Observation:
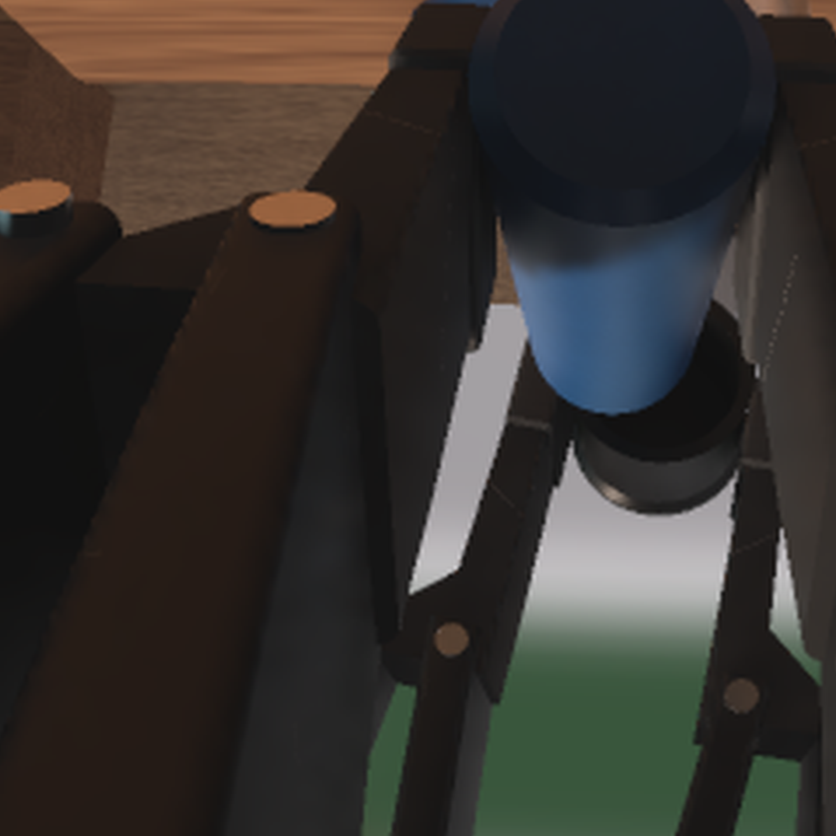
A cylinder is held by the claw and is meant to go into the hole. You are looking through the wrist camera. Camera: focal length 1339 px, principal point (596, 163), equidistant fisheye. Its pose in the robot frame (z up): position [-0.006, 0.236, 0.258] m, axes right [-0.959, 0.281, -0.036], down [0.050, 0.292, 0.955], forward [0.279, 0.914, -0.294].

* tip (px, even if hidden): (612, 335)
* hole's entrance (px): (661, 371)
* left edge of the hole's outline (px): (582, 372)
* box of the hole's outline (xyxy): [583, 297, 739, 447]
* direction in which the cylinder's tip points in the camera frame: [0.00, 0.33, 0.95]
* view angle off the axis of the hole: 16°
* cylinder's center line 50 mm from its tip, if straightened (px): (601, 183)
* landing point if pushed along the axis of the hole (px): (615, 376)

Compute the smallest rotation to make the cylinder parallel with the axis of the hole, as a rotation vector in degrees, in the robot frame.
[6, -2, 2]

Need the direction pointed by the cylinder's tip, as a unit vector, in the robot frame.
[0.28, 0.96, 0.03]

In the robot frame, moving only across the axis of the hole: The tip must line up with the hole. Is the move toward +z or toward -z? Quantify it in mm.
-z, 1 mm

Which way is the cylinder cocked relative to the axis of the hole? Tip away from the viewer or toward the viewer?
away

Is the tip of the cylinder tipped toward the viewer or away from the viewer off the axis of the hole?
away

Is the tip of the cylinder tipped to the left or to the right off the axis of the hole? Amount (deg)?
left, 2°

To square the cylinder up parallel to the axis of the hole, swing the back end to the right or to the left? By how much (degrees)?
left, 2°

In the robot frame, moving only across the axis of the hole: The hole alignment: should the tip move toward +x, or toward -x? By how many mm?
-x, 7 mm

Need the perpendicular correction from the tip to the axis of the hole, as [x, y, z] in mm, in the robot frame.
[-6.6, 1.8, -1.0]
